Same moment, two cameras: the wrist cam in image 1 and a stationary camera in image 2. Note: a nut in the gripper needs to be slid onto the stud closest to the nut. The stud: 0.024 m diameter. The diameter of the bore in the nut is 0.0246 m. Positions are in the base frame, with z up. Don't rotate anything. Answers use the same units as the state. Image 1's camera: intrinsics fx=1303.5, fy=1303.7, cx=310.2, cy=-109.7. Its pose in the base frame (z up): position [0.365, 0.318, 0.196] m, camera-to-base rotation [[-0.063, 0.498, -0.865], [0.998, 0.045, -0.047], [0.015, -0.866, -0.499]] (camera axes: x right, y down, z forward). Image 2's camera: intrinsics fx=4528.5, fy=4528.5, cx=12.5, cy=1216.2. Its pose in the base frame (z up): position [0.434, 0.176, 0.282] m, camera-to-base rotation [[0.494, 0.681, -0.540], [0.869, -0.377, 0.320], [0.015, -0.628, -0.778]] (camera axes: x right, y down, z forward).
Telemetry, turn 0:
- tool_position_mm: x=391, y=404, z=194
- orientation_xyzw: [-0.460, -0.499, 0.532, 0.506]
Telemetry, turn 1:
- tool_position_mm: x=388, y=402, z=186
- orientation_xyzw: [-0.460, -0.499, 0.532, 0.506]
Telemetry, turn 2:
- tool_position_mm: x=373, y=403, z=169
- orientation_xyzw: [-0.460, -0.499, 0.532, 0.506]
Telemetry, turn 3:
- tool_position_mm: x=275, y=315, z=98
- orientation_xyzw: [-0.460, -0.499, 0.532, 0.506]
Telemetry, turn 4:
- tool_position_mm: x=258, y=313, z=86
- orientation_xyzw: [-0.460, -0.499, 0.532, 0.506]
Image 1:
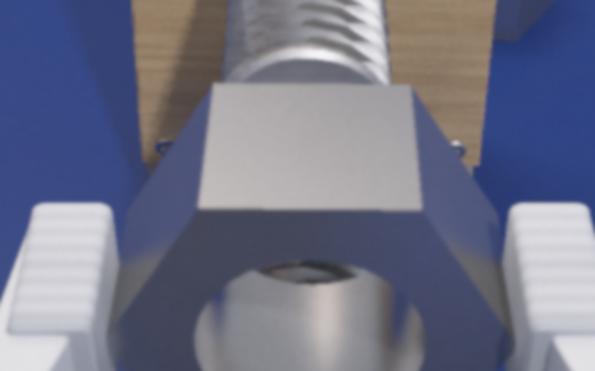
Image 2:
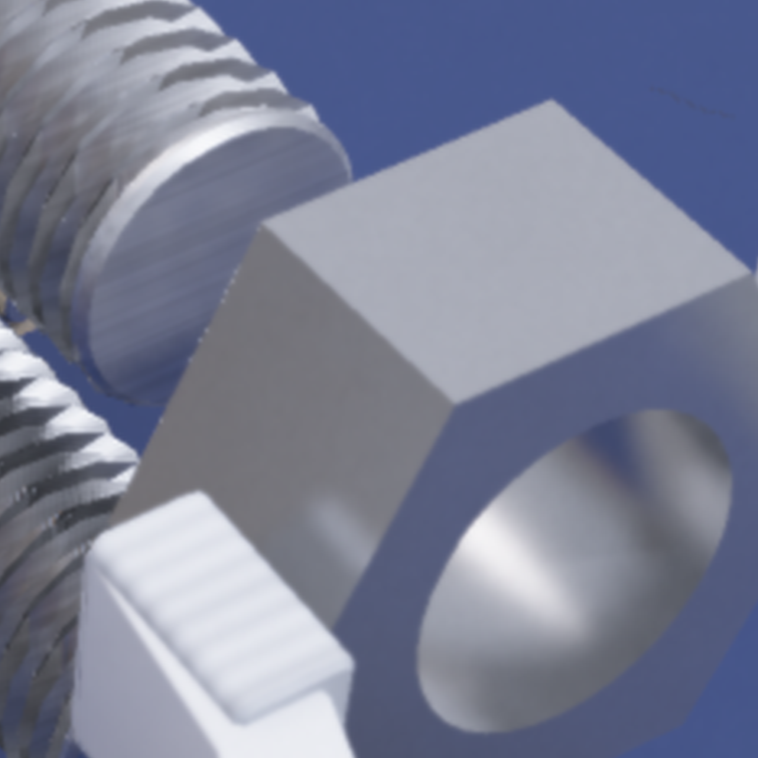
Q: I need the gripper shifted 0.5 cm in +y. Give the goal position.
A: x=258, y=318, z=86
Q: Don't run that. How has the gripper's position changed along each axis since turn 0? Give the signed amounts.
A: x=-133, y=-91, z=-108
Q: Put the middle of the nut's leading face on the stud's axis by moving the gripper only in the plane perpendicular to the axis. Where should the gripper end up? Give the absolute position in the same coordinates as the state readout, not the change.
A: x=258, y=312, z=84
